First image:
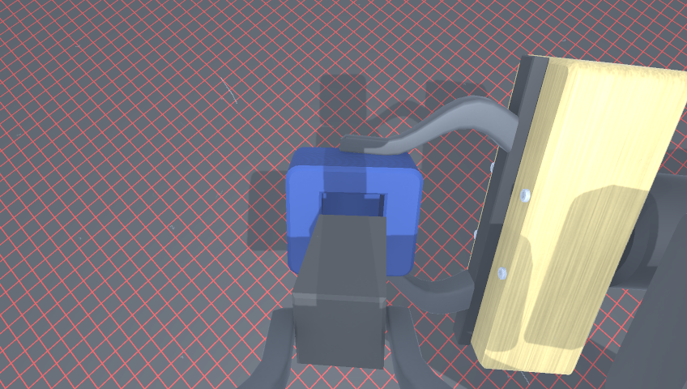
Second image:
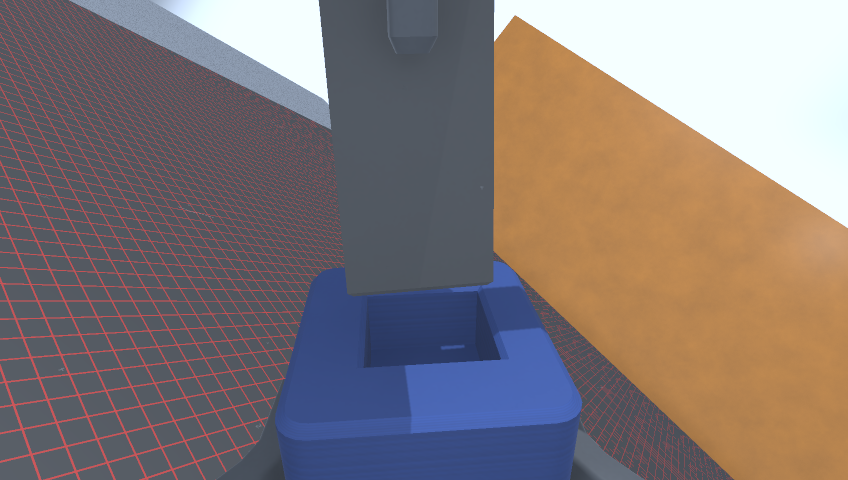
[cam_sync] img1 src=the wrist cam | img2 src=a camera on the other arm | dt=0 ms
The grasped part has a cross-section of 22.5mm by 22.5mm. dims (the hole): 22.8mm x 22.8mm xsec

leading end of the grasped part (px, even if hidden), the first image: [352, 243]
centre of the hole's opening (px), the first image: [352, 223]
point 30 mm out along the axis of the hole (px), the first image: [355, 268]
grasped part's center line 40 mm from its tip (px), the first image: [340, 323]
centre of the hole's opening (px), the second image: [427, 320]
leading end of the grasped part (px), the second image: [414, 267]
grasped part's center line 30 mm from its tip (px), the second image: [405, 87]
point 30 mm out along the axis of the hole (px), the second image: [425, 161]
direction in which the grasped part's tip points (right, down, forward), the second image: [0.04, 0.95, 0.31]
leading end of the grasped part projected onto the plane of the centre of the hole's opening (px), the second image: [415, 321]
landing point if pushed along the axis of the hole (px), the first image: [351, 228]
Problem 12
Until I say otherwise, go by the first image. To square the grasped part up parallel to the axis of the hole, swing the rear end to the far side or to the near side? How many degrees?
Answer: near side, 0.5 deg
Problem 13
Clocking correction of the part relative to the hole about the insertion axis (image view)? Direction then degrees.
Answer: CW 2.5 deg
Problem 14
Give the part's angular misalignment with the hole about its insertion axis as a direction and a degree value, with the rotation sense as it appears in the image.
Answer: anticlockwise 2.5 deg
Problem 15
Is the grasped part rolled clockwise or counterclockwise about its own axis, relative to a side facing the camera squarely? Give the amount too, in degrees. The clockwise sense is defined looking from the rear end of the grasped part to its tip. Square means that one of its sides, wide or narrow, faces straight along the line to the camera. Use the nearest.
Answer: counterclockwise, 7.7 deg
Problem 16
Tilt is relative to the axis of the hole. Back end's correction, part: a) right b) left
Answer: a
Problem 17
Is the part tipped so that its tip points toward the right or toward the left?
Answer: Its tip points toward the right.
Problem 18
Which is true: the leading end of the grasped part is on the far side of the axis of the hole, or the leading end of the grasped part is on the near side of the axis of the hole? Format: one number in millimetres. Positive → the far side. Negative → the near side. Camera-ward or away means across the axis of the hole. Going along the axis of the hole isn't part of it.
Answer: 2.1
